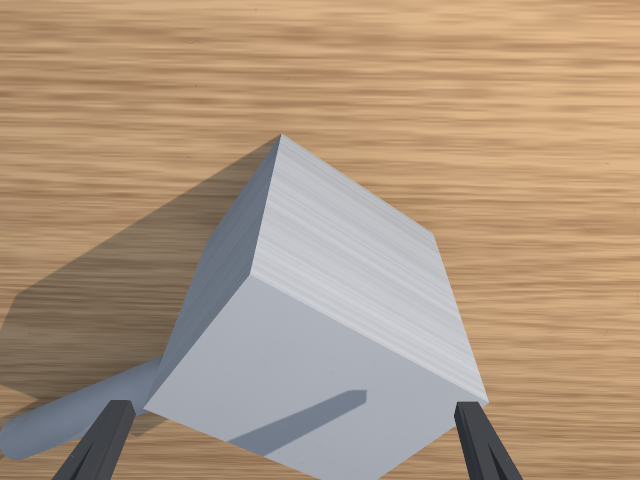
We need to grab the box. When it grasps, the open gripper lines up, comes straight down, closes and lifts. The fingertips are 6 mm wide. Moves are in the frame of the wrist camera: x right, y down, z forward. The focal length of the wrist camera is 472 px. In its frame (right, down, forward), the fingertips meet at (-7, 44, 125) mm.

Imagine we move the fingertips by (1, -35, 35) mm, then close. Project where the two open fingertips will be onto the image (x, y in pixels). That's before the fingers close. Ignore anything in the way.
(178, 267) and (429, 266)

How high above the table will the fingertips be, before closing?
67 mm

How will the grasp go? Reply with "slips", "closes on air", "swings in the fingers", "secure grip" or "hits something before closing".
slips
